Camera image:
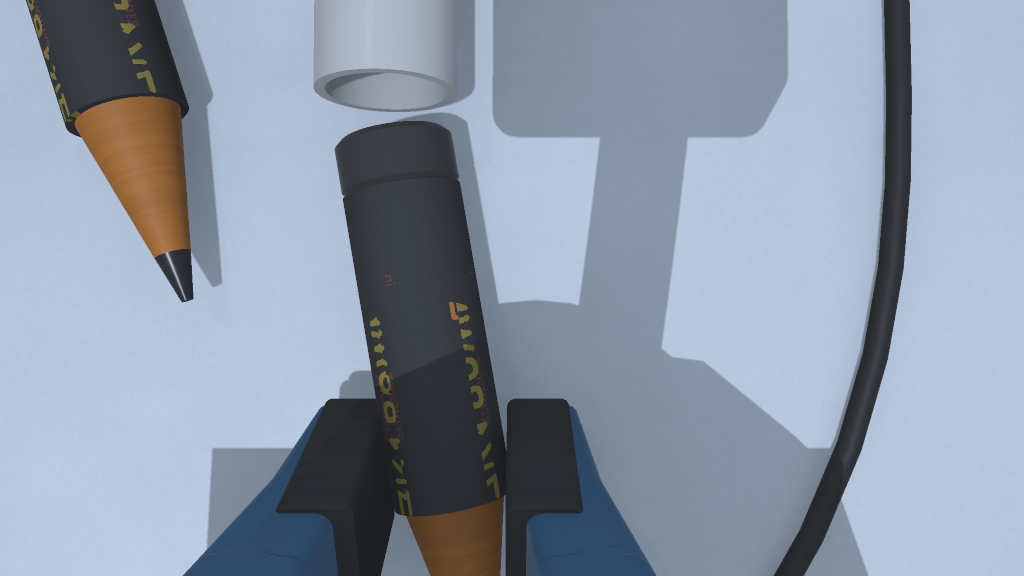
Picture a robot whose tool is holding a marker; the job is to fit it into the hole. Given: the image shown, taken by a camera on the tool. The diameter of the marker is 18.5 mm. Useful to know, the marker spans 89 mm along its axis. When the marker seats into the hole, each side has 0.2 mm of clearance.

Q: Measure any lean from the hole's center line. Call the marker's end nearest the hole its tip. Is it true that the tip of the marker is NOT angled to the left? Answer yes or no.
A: no
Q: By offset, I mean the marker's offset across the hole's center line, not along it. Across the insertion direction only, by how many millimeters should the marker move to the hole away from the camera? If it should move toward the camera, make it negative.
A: -0.9 mm
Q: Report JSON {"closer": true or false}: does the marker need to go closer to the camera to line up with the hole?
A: {"closer": true}
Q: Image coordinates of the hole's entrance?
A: [386, 92]
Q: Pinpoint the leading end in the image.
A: [392, 137]
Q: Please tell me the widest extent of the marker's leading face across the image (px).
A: 105
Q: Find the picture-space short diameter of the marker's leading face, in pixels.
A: 27
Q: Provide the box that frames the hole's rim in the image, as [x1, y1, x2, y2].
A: [325, 72, 447, 109]
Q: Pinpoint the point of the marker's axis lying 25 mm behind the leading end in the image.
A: [419, 292]
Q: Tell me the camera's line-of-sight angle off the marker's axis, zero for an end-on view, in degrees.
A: 75
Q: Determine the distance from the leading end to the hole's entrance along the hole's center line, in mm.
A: 6.8
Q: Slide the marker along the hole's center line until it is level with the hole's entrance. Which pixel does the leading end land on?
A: [393, 94]
